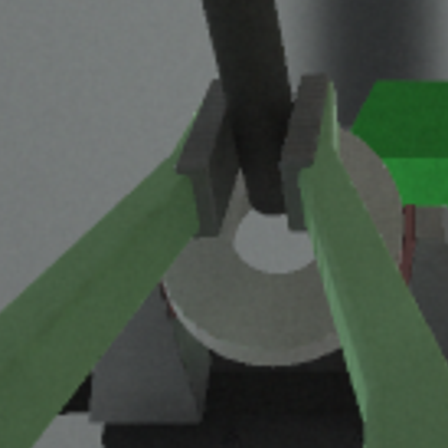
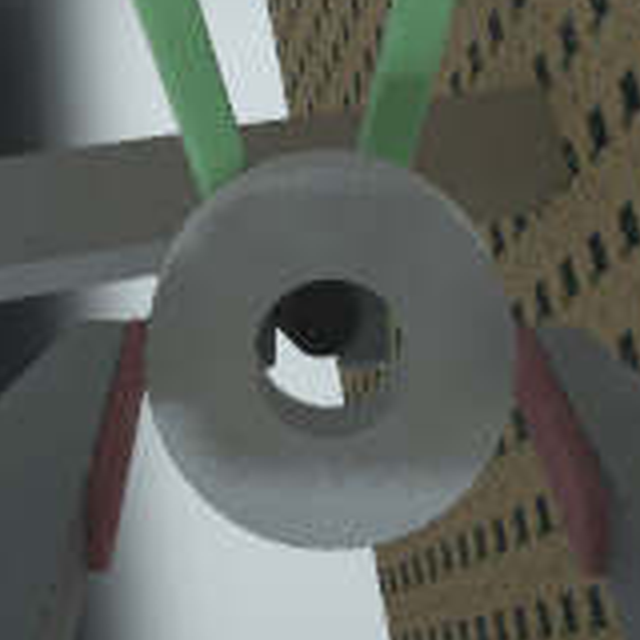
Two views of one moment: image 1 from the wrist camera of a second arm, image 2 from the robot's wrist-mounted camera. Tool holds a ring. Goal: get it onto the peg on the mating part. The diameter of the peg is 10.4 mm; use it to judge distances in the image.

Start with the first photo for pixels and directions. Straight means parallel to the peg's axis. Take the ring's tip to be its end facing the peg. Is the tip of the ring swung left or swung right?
It's swung right.
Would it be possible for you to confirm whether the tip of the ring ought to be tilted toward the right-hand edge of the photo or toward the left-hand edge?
It ought to be tilted toward the left-hand edge.
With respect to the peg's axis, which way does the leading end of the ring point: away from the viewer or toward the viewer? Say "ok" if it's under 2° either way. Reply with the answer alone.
toward
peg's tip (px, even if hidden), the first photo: x=279, y=195
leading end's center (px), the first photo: x=282, y=222
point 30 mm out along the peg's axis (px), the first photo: x=301, y=303
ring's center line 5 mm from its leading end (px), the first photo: x=283, y=234
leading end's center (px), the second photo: x=328, y=329
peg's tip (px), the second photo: x=323, y=315
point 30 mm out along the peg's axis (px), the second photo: x=369, y=351
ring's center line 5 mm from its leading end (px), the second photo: x=330, y=347
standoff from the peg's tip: 8 mm
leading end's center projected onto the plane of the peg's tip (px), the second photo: x=318, y=321
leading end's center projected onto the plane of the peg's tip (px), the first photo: x=275, y=192
